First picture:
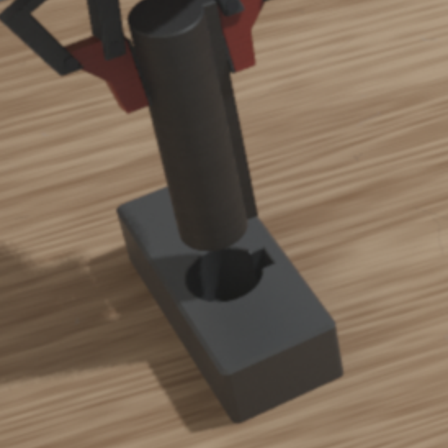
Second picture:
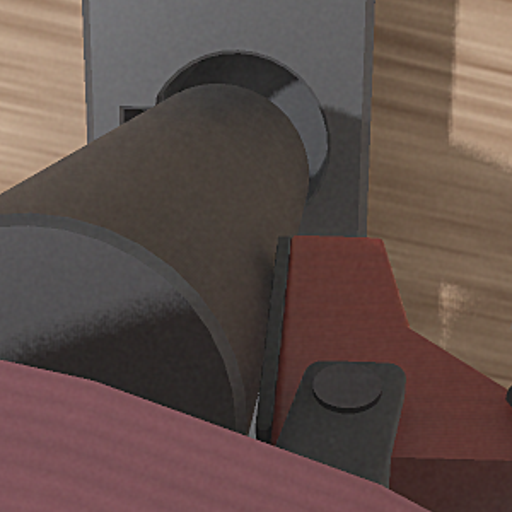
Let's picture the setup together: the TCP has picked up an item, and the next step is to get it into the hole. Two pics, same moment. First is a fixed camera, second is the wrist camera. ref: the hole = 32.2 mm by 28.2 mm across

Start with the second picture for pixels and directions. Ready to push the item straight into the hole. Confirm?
Yes. It's lined up and straight, so push it straight in.
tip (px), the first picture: (213, 228)
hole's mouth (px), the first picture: (224, 273)
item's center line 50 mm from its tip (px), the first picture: (189, 121)
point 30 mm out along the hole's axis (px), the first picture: (210, 213)
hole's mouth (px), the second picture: (238, 145)
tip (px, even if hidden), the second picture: (221, 173)
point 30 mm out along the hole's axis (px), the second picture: (215, 175)
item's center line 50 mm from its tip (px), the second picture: (162, 252)
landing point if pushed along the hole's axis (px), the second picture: (236, 151)
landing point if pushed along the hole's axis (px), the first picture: (223, 271)
